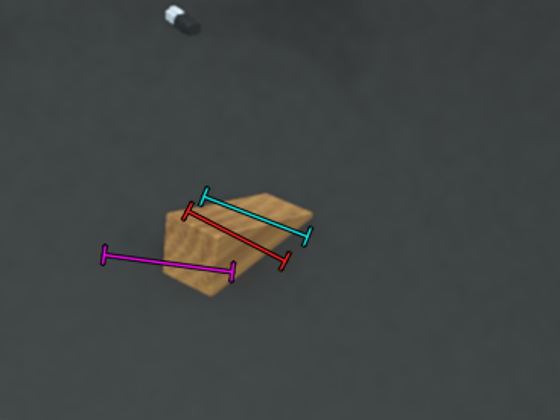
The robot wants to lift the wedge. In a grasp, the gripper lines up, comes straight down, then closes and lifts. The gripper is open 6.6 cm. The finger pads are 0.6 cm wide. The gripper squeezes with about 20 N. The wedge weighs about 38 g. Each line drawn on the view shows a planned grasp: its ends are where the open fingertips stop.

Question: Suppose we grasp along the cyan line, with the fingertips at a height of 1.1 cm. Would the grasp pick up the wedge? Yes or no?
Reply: Yes
